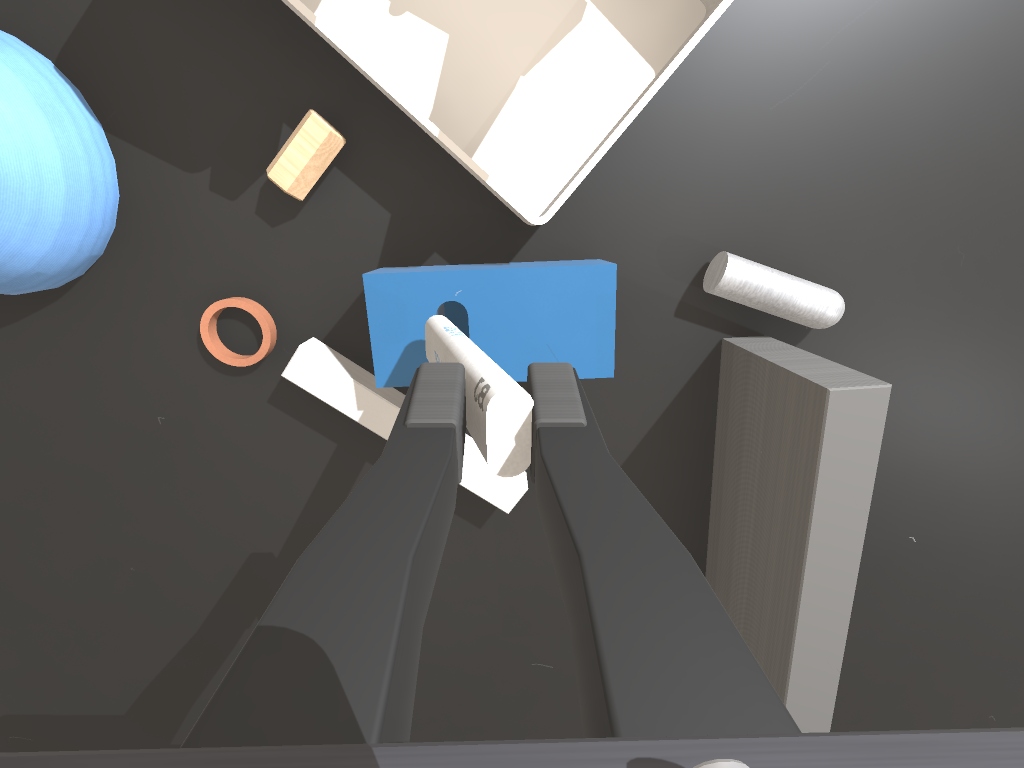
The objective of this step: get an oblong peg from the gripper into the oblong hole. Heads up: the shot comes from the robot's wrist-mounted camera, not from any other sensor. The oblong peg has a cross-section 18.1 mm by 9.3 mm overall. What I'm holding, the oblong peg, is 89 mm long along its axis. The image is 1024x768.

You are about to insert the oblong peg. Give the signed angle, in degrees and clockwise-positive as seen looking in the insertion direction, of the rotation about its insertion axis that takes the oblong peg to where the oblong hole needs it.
-2.5°
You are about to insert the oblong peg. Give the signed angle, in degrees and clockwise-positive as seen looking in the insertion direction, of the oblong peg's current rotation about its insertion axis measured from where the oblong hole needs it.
+2.5°
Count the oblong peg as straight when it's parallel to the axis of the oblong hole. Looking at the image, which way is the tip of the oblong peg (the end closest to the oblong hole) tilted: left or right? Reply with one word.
left
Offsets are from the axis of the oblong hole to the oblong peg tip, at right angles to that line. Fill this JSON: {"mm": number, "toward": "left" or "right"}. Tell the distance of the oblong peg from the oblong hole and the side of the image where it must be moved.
{"mm": 4.2, "toward": "right"}
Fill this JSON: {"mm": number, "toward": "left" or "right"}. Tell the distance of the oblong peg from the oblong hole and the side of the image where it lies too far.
{"mm": 4.2, "toward": "left"}
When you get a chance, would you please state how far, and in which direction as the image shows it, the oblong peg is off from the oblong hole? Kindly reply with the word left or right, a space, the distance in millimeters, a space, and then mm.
left 4.2 mm
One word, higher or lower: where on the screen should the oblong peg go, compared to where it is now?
higher
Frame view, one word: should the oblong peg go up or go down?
up
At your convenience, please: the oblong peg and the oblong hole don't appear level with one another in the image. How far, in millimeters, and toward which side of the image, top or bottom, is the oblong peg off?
Toward the bottom, 2.1 mm
